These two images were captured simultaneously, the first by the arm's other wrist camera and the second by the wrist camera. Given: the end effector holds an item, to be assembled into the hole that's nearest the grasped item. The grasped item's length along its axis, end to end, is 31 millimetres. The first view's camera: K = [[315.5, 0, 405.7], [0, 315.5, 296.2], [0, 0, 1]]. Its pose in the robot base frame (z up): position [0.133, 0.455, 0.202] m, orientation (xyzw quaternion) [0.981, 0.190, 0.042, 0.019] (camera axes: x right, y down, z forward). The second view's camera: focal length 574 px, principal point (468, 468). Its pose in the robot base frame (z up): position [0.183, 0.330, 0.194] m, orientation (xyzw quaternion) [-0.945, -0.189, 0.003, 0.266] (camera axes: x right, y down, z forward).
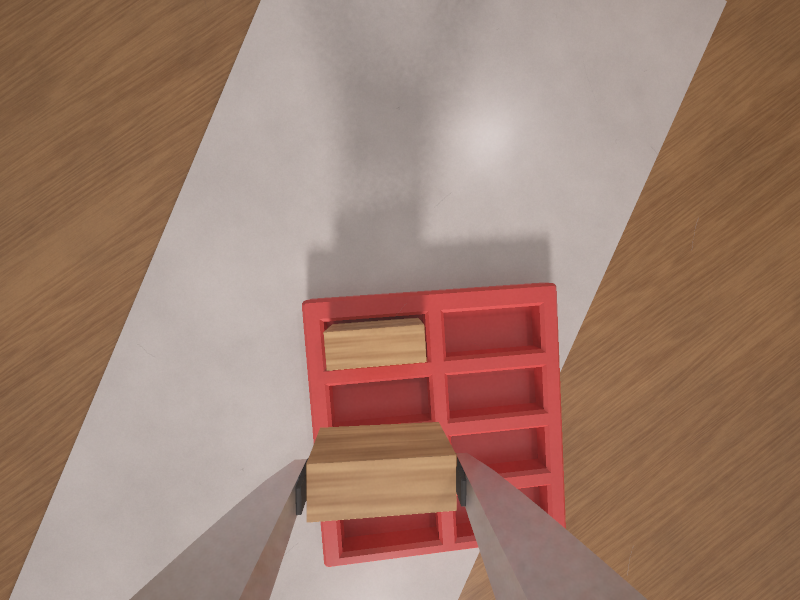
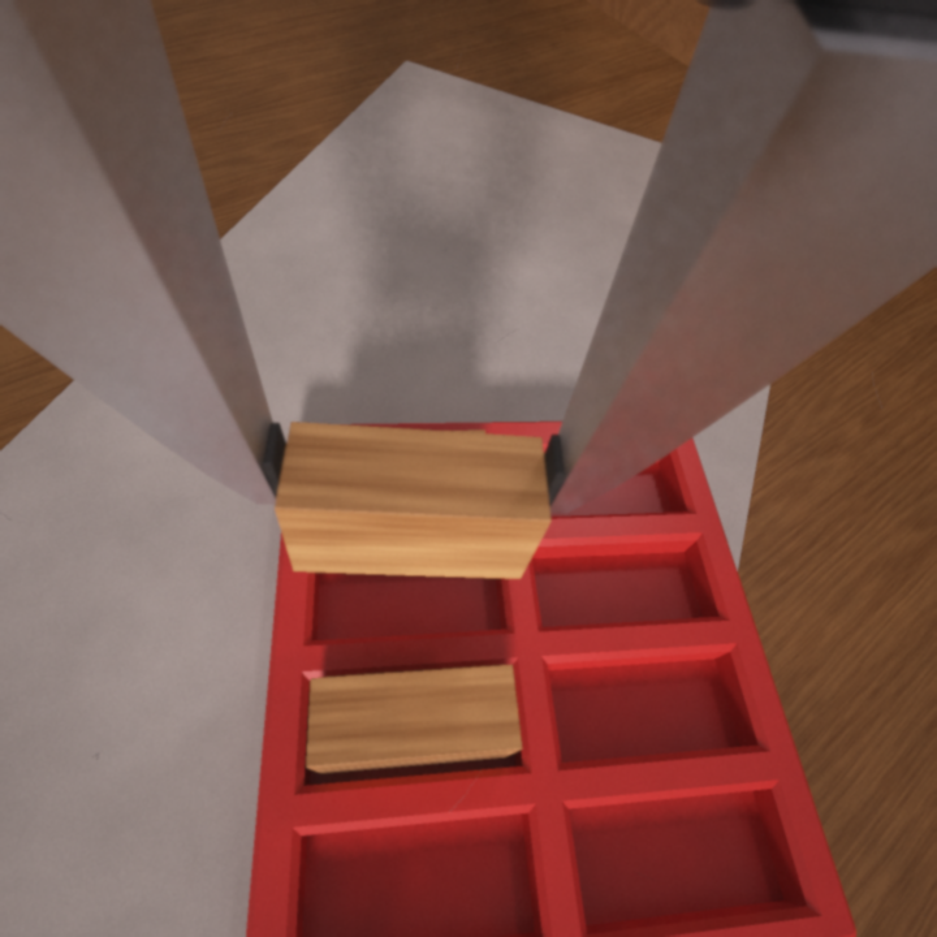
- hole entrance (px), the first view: (381, 404)
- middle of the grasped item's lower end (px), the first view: (380, 447)
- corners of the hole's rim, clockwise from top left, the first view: (328, 386), (429, 377), (432, 421), (332, 431)
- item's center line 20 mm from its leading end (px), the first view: (382, 471)
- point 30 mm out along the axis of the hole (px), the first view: (380, 427)
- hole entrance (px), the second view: (410, 590)
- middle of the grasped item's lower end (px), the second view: (411, 535)
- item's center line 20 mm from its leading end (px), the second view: (415, 495)
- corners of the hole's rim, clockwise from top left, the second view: (315, 553), (498, 546), (508, 627), (310, 639)
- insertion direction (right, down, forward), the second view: [-0.10, 0.50, 0.86]
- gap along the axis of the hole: 46 mm
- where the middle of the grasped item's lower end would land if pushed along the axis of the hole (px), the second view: (409, 594)
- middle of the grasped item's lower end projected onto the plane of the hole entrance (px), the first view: (381, 406)
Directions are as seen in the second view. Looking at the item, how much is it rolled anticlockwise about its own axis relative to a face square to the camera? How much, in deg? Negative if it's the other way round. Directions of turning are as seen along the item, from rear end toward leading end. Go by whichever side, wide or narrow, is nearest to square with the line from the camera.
+4
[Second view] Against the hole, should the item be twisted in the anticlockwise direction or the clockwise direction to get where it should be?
anticlockwise
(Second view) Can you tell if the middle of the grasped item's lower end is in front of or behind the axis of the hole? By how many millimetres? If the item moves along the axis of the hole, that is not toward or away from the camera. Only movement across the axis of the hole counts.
in front, 1 mm
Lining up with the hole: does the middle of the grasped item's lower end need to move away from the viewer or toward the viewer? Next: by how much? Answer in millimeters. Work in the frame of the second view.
away, 1 mm
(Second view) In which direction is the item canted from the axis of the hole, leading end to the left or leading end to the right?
left
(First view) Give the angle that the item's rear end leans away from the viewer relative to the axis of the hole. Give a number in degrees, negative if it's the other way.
-3
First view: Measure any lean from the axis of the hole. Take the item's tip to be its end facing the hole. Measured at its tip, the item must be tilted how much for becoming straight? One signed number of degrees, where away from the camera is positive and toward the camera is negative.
-3°
